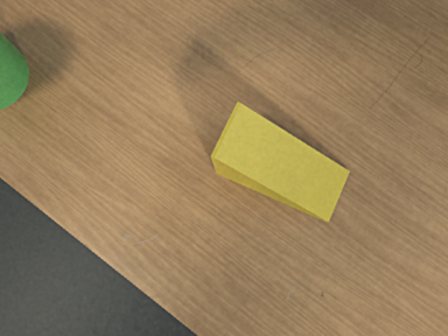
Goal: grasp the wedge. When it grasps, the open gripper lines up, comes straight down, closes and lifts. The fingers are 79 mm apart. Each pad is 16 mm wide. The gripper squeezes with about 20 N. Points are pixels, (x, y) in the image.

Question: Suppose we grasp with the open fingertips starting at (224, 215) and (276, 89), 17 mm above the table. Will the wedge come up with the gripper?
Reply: Yes.
